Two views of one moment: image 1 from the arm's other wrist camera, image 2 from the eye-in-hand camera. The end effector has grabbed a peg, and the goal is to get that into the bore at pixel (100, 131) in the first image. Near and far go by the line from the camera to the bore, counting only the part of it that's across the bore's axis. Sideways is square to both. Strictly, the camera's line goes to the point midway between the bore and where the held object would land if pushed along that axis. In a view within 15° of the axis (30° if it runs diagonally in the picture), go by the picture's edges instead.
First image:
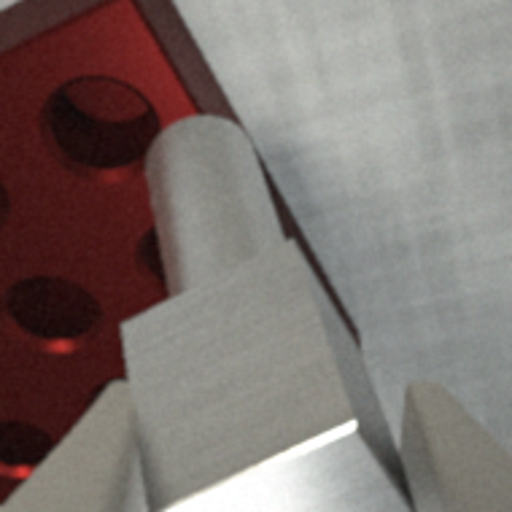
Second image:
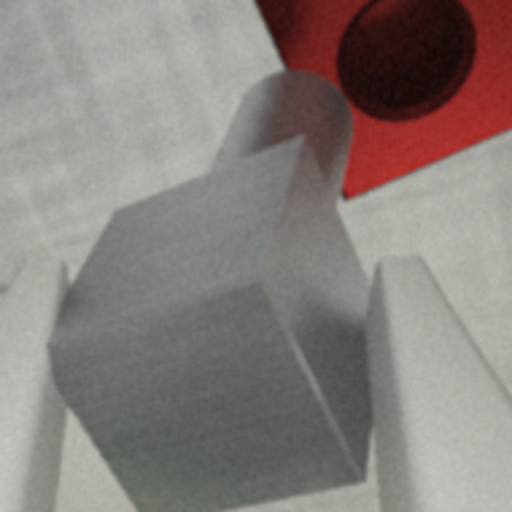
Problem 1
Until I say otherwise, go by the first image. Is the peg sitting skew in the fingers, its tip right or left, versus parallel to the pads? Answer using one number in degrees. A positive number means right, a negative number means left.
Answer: -10
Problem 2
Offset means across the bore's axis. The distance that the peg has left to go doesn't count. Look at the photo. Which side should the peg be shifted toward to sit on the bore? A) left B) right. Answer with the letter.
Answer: A
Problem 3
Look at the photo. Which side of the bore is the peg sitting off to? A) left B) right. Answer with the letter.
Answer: B
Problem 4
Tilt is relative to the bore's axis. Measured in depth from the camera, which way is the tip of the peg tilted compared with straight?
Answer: Away from the camera
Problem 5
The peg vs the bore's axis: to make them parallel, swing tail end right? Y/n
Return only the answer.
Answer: No
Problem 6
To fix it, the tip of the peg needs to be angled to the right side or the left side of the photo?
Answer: It needs to be angled to the right side.
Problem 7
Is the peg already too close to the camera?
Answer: Yes
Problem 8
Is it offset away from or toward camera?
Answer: Toward
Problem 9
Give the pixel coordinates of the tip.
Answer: [200, 164]
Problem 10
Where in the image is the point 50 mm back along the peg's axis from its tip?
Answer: [248, 346]
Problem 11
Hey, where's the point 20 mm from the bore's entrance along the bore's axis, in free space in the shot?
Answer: [90, 188]
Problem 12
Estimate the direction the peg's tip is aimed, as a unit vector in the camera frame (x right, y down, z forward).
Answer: [-0.18, -0.71, 0.68]
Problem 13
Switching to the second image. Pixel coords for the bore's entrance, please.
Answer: [405, 56]
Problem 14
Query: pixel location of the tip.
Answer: [292, 128]
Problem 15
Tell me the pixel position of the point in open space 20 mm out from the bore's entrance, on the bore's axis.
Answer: [422, 94]
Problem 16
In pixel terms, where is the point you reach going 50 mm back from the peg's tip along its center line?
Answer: [247, 267]
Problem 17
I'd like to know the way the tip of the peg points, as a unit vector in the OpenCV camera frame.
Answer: [0.27, -0.60, 0.76]
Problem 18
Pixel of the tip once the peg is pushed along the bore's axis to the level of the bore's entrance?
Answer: [287, 88]
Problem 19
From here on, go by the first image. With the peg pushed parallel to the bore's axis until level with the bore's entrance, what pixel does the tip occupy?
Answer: [203, 107]
